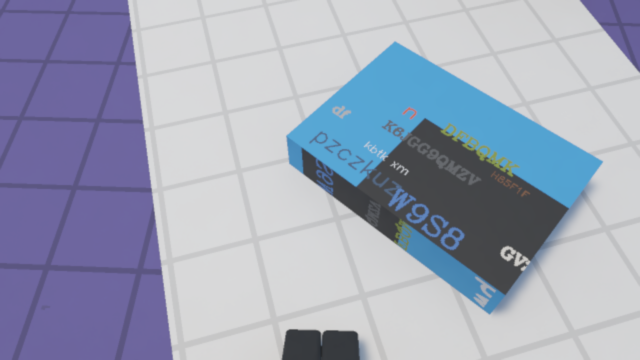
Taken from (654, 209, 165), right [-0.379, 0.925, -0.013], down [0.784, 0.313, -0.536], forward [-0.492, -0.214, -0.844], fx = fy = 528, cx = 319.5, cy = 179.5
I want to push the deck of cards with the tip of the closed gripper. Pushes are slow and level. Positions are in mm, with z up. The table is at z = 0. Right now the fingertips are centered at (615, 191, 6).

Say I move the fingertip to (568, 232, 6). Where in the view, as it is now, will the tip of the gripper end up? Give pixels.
(491, 256)

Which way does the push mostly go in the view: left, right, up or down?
right

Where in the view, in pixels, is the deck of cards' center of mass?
(437, 162)

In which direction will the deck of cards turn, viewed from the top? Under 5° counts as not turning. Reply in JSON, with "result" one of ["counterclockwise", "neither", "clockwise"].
{"result": "counterclockwise"}
